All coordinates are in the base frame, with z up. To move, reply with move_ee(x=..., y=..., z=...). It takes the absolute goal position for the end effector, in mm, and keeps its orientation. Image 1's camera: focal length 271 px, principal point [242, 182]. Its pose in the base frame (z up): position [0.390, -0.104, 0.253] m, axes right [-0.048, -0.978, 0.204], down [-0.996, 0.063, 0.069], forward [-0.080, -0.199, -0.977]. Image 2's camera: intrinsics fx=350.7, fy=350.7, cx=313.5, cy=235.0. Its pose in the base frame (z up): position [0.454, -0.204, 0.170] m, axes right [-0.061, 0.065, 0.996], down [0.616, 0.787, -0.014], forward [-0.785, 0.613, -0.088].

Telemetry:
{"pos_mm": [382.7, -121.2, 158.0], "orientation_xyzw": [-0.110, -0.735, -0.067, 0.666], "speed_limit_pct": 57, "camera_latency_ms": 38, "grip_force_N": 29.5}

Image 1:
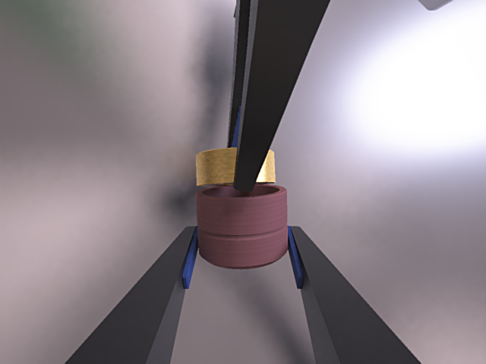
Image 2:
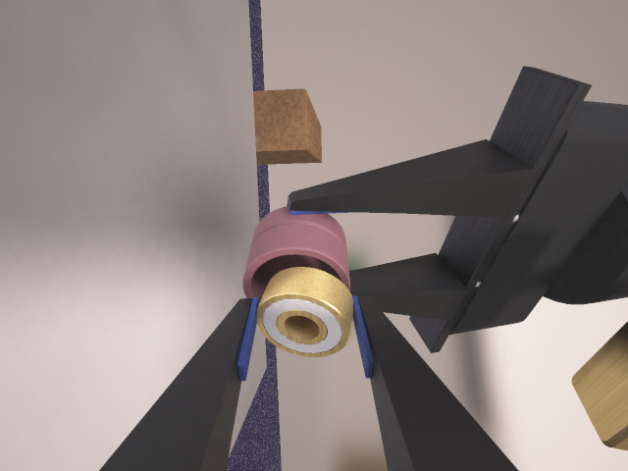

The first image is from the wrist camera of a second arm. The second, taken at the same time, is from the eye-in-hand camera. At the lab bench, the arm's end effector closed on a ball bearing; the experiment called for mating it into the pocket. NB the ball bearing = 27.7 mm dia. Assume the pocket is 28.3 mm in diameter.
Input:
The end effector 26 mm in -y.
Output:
move_ee(x=382.7, y=-147.2, z=158.0)
